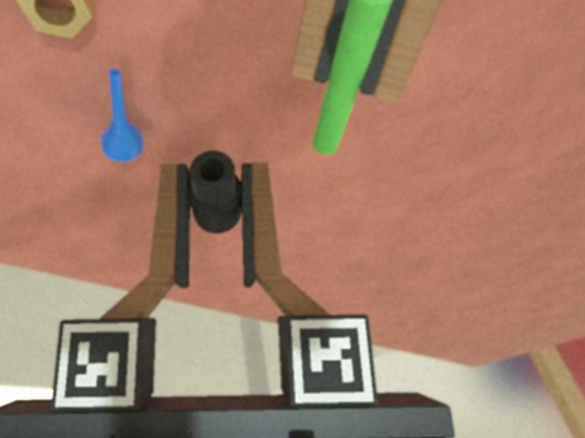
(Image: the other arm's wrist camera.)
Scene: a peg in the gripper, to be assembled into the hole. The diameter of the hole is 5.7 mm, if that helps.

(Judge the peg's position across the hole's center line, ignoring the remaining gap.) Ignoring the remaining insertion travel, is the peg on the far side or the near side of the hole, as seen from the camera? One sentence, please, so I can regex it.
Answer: It is on the far side.
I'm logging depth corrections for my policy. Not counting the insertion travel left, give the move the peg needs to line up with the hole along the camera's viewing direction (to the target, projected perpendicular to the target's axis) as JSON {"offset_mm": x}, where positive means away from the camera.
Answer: {"offset_mm": -6.6}
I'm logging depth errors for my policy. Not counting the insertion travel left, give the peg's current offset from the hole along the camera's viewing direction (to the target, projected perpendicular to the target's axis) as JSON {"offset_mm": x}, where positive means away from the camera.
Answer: {"offset_mm": 6.6}
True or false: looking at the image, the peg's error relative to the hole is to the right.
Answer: True
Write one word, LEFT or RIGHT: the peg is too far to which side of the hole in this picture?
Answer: RIGHT
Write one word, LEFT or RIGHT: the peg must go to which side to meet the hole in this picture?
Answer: LEFT
